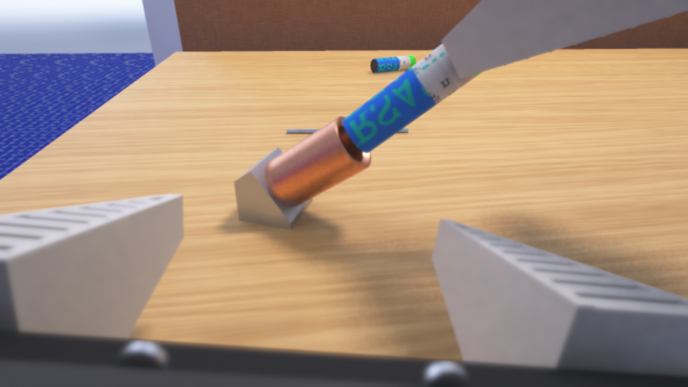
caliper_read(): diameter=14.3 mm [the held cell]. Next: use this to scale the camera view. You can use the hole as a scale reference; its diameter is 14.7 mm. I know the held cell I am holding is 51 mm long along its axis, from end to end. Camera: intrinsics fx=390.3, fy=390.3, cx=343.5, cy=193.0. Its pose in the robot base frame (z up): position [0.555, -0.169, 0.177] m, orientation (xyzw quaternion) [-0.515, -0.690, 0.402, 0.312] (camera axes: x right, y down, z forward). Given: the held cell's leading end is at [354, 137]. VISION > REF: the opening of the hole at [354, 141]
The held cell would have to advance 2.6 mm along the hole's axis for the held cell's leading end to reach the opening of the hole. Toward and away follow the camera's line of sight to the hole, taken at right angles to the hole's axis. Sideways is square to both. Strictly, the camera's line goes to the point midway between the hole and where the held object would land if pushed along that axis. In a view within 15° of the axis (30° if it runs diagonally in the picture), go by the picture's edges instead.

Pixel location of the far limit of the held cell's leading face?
[358, 135]
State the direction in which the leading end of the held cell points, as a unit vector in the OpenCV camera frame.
[-0.78, 0.53, 0.33]
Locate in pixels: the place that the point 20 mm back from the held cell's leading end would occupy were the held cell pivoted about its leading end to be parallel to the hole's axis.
[404, 107]
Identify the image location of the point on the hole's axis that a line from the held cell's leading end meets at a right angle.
[360, 138]
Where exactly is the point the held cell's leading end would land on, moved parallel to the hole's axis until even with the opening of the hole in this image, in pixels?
[348, 140]
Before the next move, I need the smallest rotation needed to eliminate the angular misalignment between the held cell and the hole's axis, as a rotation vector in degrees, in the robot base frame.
[-4, 6, -8]
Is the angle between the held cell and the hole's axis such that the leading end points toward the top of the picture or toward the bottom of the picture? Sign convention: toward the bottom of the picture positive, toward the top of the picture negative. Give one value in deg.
6
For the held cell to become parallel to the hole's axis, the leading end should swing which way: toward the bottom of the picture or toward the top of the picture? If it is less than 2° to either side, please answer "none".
up
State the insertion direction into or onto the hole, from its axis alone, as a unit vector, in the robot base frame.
[0.00, -0.80, -0.60]
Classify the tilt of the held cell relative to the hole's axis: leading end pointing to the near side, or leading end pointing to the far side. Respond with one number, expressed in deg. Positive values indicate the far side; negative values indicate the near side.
-10
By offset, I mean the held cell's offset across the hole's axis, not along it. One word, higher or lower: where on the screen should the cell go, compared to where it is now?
lower
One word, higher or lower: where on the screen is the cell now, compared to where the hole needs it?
higher
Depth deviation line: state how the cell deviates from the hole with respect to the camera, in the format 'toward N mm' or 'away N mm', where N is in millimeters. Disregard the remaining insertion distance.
toward 3.9 mm
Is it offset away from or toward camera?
Toward
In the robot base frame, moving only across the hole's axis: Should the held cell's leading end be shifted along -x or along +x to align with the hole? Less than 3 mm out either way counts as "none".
-x
